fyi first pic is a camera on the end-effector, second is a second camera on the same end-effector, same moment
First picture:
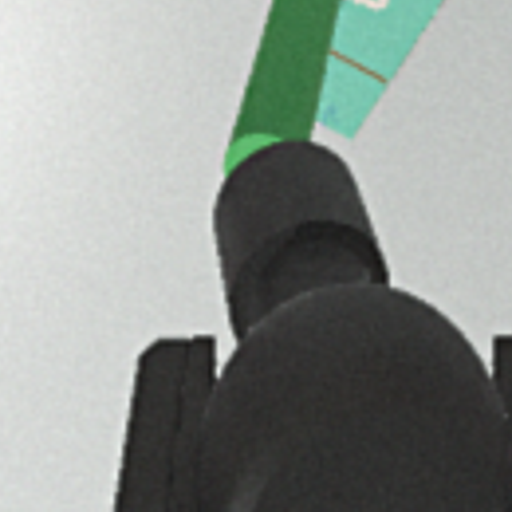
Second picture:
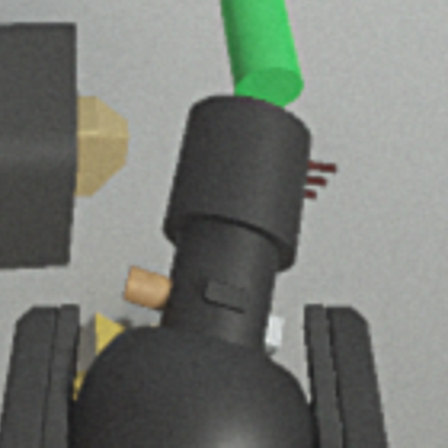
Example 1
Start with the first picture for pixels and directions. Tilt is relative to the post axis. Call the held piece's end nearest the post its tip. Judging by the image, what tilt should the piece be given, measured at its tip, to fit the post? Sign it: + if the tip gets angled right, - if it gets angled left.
17°
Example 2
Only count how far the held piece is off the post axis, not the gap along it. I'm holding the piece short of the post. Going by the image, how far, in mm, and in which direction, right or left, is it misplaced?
3.4 mm, right
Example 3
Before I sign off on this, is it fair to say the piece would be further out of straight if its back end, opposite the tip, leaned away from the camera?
No
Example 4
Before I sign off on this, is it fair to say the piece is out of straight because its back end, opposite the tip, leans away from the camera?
No
